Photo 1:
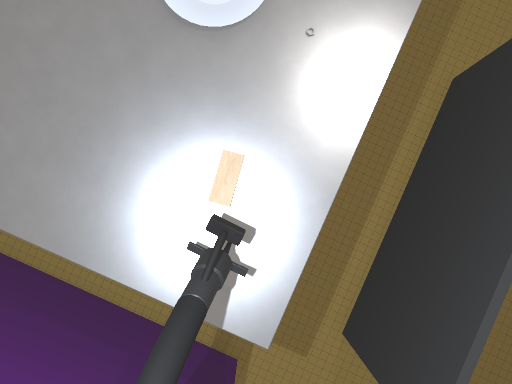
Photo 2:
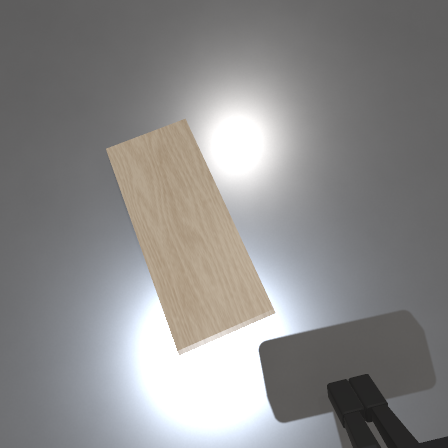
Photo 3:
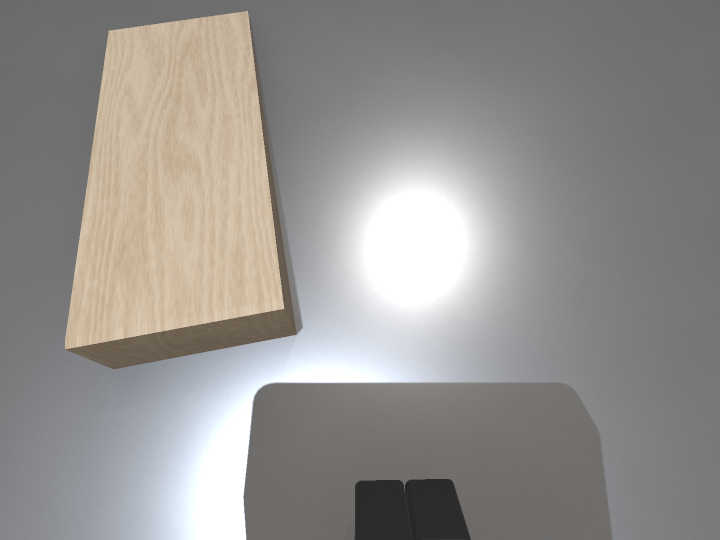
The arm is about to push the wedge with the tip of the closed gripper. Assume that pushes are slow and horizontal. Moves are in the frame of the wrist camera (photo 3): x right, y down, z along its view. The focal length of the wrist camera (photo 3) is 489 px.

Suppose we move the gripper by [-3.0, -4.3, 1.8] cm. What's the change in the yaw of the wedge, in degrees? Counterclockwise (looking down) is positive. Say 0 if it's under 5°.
0

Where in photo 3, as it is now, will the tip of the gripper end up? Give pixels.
[267, 274]
